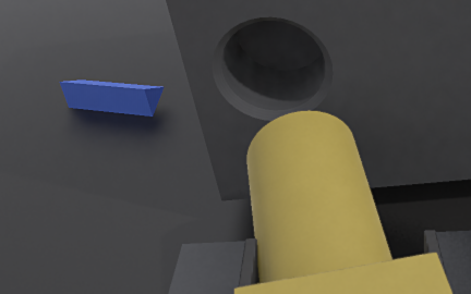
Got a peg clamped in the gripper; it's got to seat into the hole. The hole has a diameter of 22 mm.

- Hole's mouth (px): [272, 70]
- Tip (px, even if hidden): [300, 147]
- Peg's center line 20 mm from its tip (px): [316, 225]
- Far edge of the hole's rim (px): [264, 113]
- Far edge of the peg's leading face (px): [293, 180]
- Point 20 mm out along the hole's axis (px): [257, 130]
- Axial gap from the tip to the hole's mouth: 9 mm
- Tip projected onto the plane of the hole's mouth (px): [304, 119]
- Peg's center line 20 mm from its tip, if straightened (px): [289, 220]
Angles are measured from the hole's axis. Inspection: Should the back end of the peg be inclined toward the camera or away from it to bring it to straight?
The back end should be inclined 2° toward the camera.
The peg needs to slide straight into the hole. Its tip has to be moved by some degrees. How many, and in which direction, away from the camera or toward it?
2 degrees, away from the camera.
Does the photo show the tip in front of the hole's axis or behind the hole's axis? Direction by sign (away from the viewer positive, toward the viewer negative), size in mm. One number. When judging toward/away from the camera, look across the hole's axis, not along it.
11
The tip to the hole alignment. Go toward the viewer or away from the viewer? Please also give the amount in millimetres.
11 mm toward
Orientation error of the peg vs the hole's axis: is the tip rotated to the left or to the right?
Left
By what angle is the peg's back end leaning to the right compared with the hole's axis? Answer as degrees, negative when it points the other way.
14
